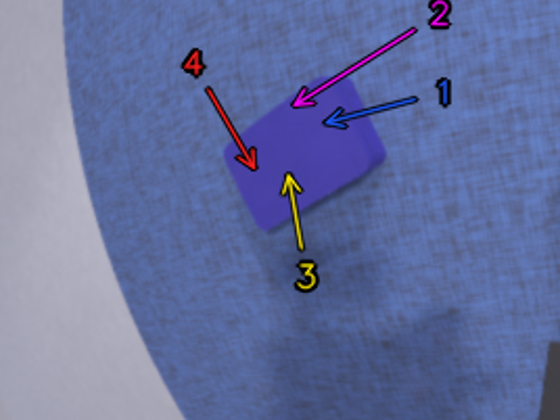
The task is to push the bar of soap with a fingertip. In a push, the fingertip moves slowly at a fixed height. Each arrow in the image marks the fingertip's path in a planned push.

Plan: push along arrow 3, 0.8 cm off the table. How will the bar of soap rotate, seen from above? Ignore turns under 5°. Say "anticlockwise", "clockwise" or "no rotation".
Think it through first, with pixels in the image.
The push goes from [301, 248] to [288, 175].
In the image, it goes mostly up.
The center of mass is at [300, 154].
The push's line passes left of the center of mass.
Pushing up, left of the center of mass, turns it clockwise.
Answer: clockwise
